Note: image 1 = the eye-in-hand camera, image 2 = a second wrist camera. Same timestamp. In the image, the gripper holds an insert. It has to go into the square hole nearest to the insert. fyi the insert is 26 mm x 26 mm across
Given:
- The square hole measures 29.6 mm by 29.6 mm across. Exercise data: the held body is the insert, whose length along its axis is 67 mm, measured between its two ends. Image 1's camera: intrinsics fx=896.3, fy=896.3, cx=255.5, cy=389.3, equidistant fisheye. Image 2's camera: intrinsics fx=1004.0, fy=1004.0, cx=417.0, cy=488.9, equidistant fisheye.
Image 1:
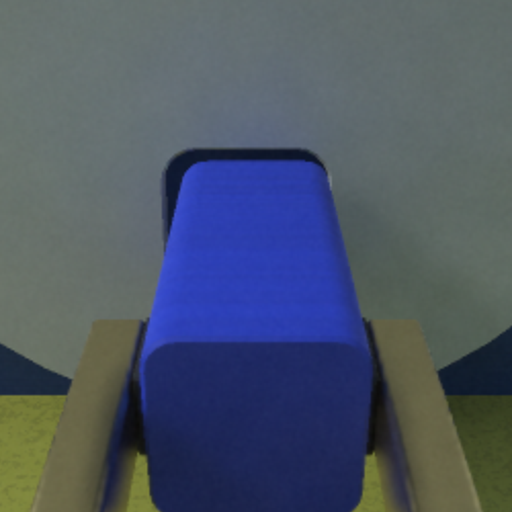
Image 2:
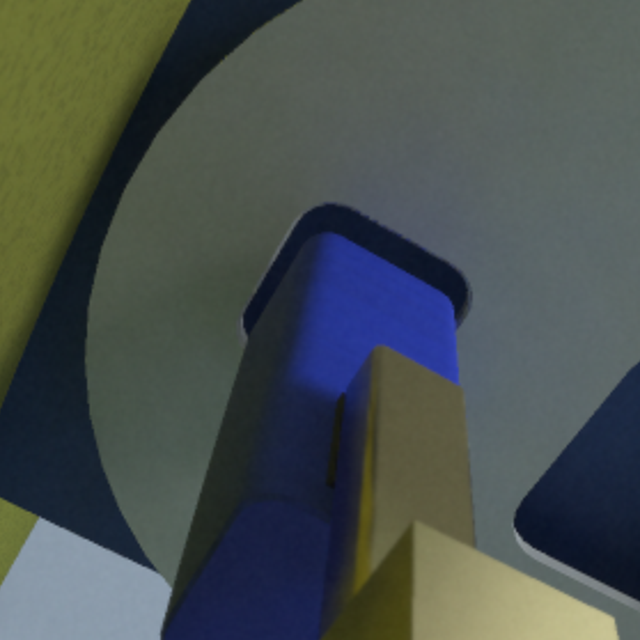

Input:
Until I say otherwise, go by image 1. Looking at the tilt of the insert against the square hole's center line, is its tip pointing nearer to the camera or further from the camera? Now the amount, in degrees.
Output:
0°

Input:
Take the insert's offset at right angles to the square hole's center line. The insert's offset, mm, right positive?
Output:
2 mm

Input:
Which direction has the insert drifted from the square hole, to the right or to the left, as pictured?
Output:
It has drifted to the right.
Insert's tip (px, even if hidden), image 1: (255, 228)
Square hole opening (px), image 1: (246, 227)
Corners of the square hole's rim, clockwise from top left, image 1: (162, 151), (329, 150), (324, 300), (169, 300)
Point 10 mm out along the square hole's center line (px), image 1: (245, 248)
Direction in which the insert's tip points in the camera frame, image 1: [0.00, -0.52, 0.86]
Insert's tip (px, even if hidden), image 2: (349, 328)
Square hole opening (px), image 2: (352, 314)
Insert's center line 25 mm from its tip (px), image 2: (338, 411)
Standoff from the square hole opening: 2 mm
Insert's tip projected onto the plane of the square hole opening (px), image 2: (349, 323)
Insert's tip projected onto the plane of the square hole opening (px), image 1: (255, 225)
